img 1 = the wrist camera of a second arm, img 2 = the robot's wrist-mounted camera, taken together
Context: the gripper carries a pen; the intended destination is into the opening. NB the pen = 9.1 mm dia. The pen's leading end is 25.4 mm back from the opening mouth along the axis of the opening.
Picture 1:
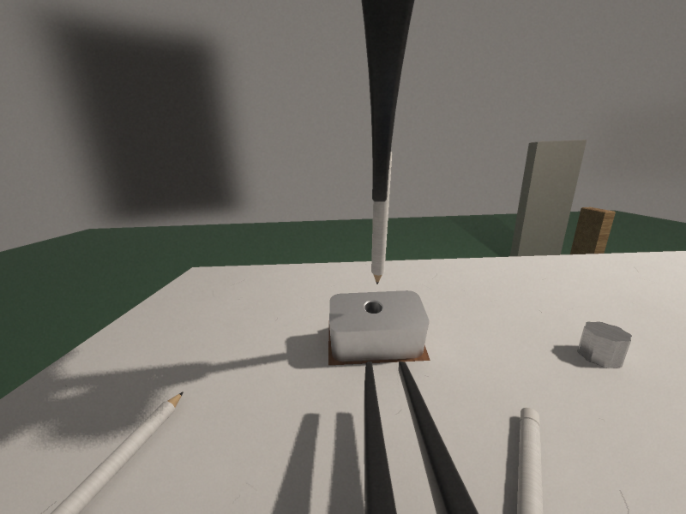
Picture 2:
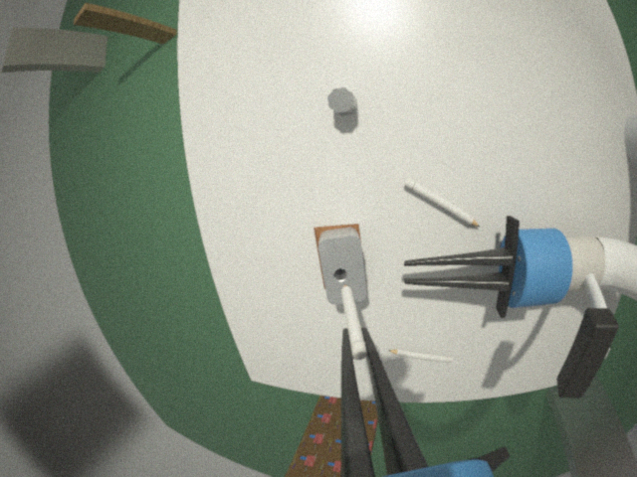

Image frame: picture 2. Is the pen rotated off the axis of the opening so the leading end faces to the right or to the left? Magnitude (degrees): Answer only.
left, 3 degrees
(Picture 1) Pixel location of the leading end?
(377, 283)
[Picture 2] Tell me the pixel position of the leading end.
(345, 284)
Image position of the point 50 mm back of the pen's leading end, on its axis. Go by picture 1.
(380, 222)
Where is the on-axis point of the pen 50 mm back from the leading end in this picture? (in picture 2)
(351, 316)
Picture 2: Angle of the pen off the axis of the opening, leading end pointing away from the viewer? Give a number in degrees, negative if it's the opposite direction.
0
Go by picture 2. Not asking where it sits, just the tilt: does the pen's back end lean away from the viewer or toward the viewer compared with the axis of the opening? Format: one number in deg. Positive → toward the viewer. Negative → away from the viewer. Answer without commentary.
0
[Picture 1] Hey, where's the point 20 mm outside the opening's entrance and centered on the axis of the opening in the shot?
(374, 286)
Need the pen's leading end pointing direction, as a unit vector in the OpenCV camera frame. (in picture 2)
[0.00, -0.29, 0.96]
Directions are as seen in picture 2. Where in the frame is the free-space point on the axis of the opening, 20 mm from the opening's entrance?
(341, 284)
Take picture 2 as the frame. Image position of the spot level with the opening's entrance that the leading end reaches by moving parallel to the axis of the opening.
(343, 273)
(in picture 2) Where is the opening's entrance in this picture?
(340, 274)
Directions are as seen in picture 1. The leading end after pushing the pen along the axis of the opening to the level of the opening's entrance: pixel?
(375, 309)
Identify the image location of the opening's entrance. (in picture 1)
(373, 306)
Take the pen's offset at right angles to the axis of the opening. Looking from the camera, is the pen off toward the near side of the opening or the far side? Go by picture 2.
Near side
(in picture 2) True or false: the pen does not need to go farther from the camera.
False
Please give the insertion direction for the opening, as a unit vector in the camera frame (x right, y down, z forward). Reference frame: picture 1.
[0.03, 0.84, 0.55]
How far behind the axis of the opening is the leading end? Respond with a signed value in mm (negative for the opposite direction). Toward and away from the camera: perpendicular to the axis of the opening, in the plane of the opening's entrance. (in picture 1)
-3
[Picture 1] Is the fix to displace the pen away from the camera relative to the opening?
Yes
